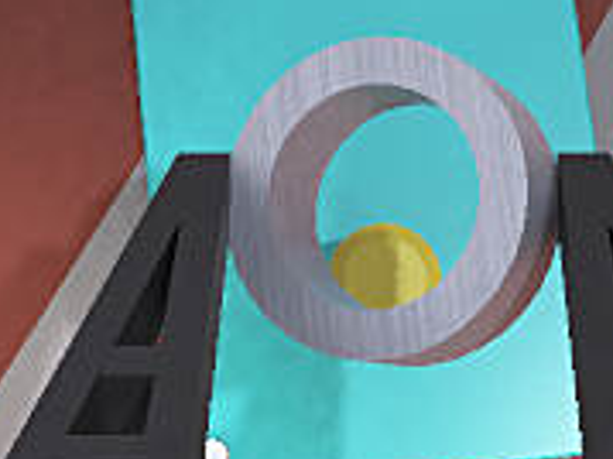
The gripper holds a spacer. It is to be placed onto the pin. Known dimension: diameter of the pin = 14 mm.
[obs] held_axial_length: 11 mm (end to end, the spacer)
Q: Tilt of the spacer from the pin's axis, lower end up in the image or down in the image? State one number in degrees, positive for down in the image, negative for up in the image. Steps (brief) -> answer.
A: Lower end at (414, 210)
10 mm back along its center line: (376, 197)
If it were straight, that would be at (422, 193)
The difference has a component of 2.7 px down in the image
At about 11.35 px/mm, that's 2.7 / 11.35 = 0.2 mm
Its top leans asin(0.2 / 10) = 1° that way, so its lower end points up in the image
Answer: -1
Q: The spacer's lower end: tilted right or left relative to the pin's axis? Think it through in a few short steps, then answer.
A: Lower end at (414, 210)
10 mm back along its center line: (376, 197)
If it were straight, that would be at (422, 193)
The difference has a component of 45.2 px left
At about 11.38 px/mm, that's 45.2 / 11.38 = 4.0 mm
Its top leans asin(4.0 / 10) = 24° that way, so its lower end points right
Answer: Right
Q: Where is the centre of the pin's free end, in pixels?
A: (385, 278)
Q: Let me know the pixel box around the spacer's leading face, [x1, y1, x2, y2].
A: [274, 60, 562, 366]
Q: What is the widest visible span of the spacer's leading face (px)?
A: 308 px
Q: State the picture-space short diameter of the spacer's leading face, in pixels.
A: 284 px
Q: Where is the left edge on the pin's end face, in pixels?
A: (344, 278)
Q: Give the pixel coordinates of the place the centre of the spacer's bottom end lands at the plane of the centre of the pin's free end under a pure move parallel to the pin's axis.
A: (385, 280)
